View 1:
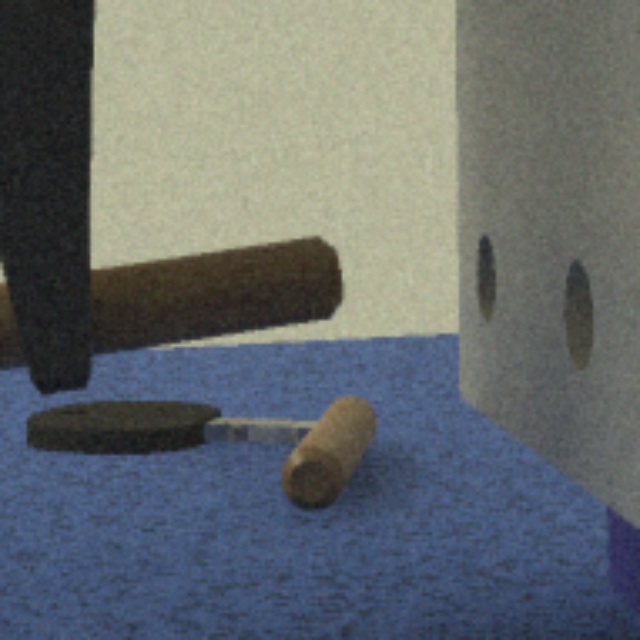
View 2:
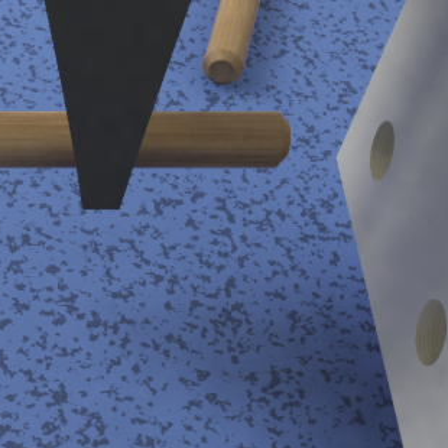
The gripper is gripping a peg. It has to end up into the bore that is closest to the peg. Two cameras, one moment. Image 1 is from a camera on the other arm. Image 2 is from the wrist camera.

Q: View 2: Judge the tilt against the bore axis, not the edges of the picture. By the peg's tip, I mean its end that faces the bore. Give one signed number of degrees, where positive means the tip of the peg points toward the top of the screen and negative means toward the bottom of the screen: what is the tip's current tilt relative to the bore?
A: 6
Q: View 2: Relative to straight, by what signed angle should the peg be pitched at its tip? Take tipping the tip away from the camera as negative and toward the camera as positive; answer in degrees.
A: -5°
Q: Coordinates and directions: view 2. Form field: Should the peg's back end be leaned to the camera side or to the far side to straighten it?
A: The back end should be leaned 5° to the camera side.
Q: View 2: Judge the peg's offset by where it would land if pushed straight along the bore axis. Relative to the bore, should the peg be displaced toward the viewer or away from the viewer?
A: Away from the viewer
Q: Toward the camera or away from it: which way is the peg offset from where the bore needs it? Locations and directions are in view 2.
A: Toward
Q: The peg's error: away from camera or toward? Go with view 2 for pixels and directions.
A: Toward the camera.
